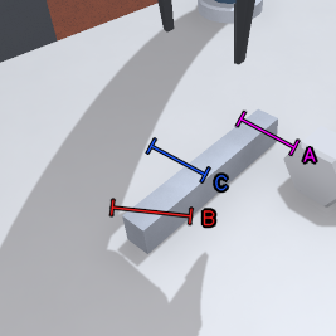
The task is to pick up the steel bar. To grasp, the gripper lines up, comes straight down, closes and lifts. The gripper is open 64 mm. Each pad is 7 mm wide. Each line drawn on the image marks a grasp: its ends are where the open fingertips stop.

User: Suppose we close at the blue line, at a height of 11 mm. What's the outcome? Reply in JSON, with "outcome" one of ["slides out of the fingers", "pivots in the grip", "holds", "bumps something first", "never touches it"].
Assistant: {"outcome": "bumps something first"}
